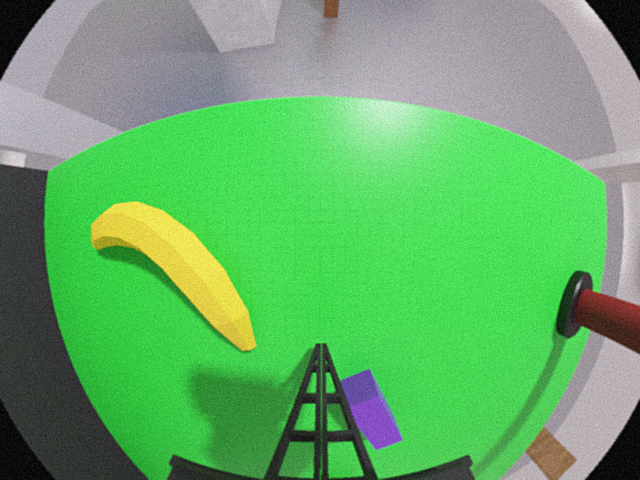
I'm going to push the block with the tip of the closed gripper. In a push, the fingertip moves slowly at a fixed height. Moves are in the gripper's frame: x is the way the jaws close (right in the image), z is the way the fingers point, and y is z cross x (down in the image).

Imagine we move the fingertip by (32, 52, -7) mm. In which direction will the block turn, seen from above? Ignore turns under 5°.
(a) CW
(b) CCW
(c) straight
c
